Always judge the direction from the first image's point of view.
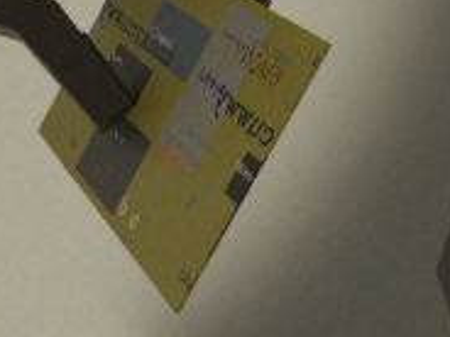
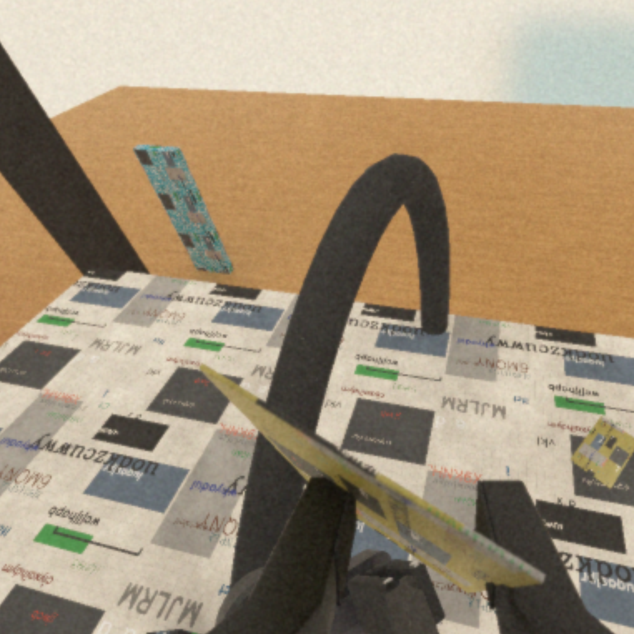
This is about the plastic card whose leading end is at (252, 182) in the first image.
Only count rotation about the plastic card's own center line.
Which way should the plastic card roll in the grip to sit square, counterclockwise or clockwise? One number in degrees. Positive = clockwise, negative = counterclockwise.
29
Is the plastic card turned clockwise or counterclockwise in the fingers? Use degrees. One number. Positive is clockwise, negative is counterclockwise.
-29
